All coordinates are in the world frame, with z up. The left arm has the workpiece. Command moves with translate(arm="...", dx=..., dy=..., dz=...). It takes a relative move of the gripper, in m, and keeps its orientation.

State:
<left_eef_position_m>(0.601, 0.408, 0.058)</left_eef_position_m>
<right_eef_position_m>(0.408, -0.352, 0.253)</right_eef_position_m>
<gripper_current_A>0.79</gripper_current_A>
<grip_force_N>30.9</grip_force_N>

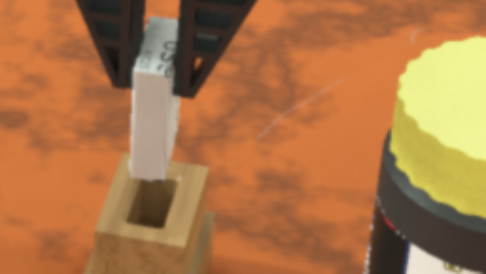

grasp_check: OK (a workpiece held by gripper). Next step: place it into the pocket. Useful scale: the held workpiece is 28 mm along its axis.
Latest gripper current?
0.79 A

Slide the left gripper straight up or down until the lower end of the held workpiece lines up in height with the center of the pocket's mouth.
translate(arm="left", dx=0.000, dy=0.000, dz=-0.013)
